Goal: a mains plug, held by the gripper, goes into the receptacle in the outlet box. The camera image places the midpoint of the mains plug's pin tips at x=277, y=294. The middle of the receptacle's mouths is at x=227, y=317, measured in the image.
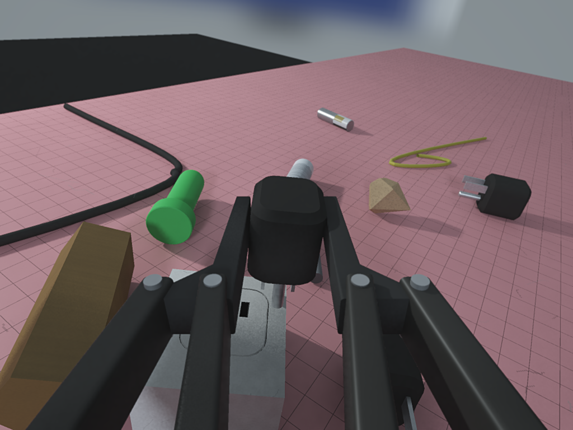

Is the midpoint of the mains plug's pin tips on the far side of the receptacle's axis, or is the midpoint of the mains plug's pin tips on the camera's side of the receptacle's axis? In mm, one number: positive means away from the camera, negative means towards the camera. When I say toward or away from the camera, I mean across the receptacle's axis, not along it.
11.3
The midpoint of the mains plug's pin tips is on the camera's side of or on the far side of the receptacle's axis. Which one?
Far side
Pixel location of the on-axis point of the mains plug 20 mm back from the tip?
x=282, y=256
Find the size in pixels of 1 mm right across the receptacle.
2.6
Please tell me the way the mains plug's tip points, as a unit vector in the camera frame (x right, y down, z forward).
[-0.10, 0.85, 0.52]
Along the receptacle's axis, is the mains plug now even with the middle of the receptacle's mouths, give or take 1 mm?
No
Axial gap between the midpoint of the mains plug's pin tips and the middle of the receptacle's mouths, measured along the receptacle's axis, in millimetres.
3.7 mm
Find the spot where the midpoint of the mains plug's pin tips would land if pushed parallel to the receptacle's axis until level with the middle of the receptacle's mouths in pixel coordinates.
x=276, y=301
